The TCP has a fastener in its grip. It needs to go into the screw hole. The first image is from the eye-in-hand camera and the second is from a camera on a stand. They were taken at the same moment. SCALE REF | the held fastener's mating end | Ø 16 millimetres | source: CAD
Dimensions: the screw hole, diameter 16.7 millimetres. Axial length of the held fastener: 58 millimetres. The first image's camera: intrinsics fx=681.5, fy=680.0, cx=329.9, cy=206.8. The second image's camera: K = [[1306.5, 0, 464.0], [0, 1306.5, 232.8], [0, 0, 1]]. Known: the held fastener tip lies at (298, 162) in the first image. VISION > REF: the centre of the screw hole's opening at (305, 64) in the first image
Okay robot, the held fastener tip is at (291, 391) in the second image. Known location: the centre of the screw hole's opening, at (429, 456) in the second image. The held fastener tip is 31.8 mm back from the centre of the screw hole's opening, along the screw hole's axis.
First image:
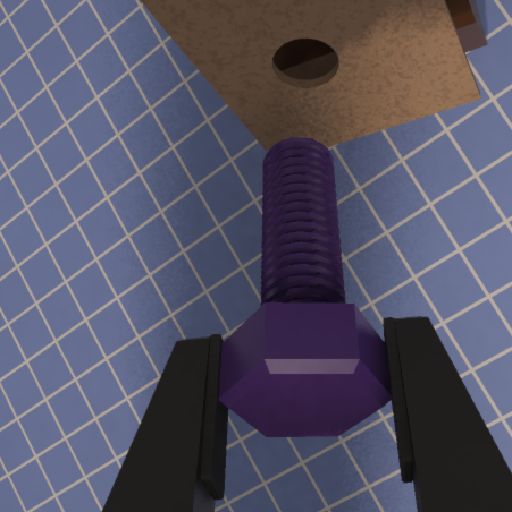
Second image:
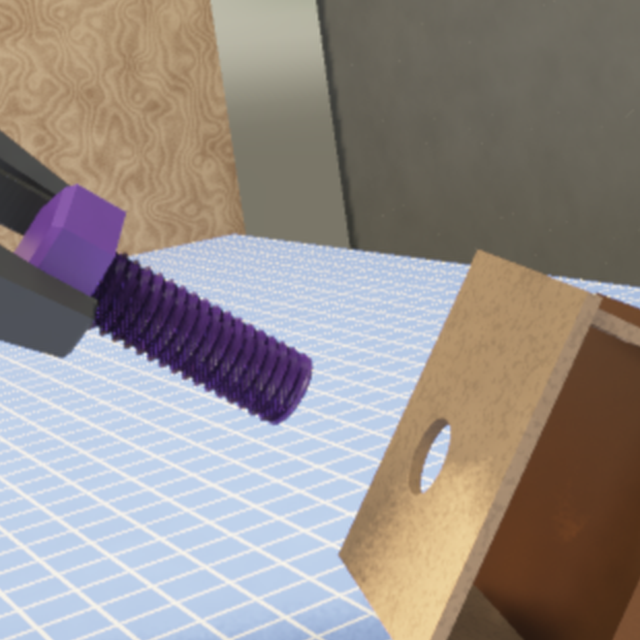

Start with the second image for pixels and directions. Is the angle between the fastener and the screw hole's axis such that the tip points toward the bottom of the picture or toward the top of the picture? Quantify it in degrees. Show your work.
Tip at (291, 391)
50 mm back along its center line: (67, 269)
If it were straight, that would be at (50, 293)
The difference has a component of 28.5 px toward the top of the picture
At about 5.49 px/mm, that's 28.5 / 5.49 = 5.2 mm
Its tail end leans asin(5.2 / 50) = 6° that way, so its tip points toward the bottom of the picture
Answer: 6 degrees down
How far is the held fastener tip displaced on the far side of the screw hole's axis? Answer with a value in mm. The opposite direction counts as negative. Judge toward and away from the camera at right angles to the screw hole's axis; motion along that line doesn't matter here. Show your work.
The second image: tip at (291, 391), screw hole at (429, 456)
The first image: tip at (298, 162), screw hole at (305, 64)
Let g be the gap along the axis, d the offset away from the second image's camera, and s the offset downward in the second image
s ≈ -1.6 mm
In the second image it looks 30.0 mm out along the axis: 0.93 g + 0.37 d = 30.0
In the first image it looks -1.9 mm across the axis (right is positive): -0.84 d + 0.55 s = -1.9
Solving: g = 31.8 mm, d = 1.2 mm
Answer: 1.2
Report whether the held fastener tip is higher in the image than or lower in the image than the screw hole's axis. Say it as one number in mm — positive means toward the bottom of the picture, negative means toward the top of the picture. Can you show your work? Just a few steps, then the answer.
Tip at (291, 391), screw hole at (429, 456)
Gap along the axis ≈ 31.8 mm
Pushed straight in, it lands at (429, 447)
Its miss has a component of 8.0 px toward the top of the picture
Scale that way ≈ 4.92 px/mm
Offset = 8.0 / 4.92 = 1.6 mm
Answer: -1.6
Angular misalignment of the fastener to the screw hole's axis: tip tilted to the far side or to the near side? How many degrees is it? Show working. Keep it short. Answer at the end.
If it were straight, the fastener would be seen about 75° from end-on
It's seen about 69° from end-on
Its tail end leans 75 - 69 = 6° to the near side, so its tip points to the far side
Answer: 6 degrees to the far side
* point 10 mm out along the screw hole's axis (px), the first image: (306, 93)
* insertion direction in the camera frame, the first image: [-0.03, -0.82, 0.57]
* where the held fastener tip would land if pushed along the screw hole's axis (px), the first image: (297, 62)
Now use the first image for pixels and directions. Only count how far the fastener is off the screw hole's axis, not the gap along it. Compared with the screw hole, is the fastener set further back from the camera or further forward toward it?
Further forward
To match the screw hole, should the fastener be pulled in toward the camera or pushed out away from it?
Pushed out
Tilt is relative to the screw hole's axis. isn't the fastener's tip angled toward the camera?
no
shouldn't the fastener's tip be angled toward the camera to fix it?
yes
